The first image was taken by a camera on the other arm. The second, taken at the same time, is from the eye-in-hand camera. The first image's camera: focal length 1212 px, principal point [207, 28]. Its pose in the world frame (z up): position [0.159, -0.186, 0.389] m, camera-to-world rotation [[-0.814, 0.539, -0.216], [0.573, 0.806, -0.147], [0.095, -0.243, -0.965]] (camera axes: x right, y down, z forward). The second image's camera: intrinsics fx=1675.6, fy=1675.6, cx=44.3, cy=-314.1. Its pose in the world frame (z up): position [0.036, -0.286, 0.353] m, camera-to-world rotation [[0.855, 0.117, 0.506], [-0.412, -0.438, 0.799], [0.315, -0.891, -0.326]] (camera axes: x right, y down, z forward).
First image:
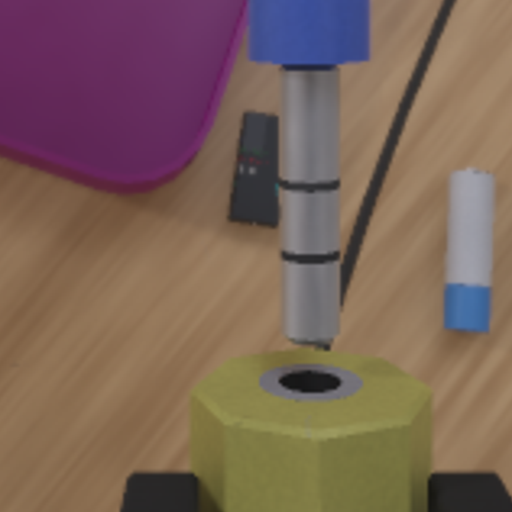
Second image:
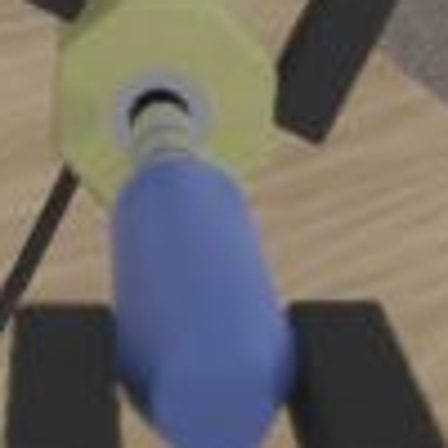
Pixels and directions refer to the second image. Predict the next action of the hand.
It's lined up and straight, so push it straight in.
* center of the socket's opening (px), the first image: [310, 382]
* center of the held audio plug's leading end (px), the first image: [310, 339]
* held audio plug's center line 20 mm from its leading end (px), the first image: [309, 153]
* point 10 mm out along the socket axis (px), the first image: [310, 289]
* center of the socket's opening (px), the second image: [159, 118]
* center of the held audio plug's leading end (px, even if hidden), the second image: [162, 130]
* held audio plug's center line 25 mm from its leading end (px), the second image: [177, 209]
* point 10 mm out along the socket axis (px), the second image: [165, 146]
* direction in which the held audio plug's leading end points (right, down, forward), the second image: [0.02, -0.02, 1.00]
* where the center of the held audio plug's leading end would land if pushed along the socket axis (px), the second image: [159, 118]
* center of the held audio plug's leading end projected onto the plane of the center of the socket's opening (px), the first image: [310, 382]
